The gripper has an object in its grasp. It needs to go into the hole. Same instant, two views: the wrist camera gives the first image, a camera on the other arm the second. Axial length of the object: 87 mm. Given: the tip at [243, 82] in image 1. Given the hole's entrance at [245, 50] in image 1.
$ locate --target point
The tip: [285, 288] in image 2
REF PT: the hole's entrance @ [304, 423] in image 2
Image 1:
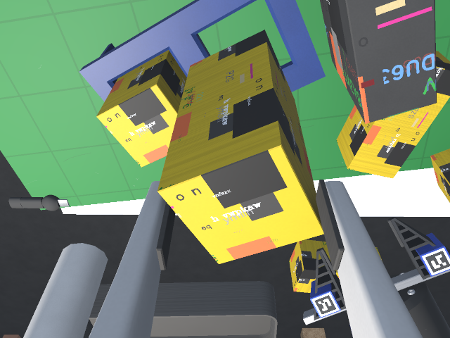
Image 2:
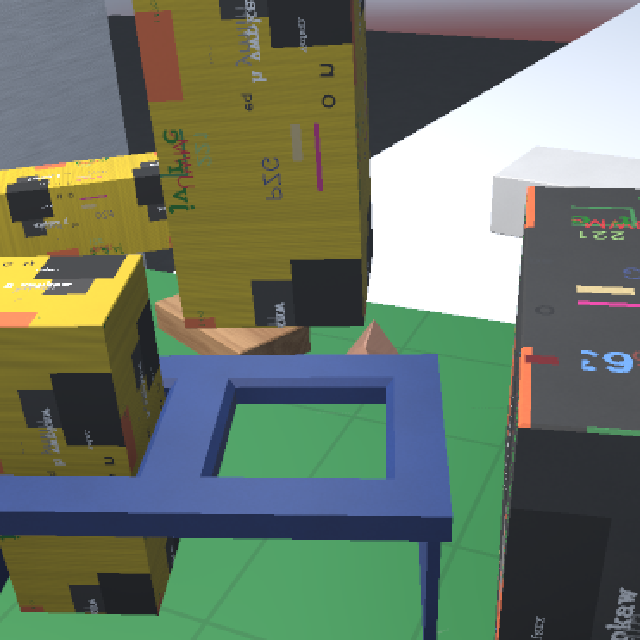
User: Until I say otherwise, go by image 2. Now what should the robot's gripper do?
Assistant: Shift the object 2.5 mm to the right. Then guide it straight in.
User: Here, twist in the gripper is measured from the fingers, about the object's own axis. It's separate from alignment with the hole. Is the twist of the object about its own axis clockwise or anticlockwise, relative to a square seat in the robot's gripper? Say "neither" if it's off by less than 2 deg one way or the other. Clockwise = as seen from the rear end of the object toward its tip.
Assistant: Anticlockwise
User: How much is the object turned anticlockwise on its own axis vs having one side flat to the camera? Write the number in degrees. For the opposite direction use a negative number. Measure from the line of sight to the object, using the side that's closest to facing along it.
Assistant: -10
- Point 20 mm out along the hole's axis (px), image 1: [246, 65]
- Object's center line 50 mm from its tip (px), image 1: [244, 142]
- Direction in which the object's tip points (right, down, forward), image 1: [0.02, -0.64, 0.77]
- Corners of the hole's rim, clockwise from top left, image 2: [234, 381], [386, 380], [386, 473], [209, 471]
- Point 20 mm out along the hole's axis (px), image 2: [299, 353]
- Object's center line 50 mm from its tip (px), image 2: [263, 58]
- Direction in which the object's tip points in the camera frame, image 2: [0.08, 0.84, 0.54]
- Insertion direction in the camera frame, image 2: [0.06, 0.84, 0.54]
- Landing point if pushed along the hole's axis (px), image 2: [294, 424]
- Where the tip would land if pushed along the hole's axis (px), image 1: [242, 53]
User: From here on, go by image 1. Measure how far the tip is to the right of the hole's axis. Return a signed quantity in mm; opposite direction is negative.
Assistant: -2.0
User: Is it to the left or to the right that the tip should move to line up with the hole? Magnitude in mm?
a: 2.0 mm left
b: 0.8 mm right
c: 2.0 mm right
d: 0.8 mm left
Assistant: c
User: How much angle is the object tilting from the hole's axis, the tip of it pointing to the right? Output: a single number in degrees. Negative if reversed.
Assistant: 1
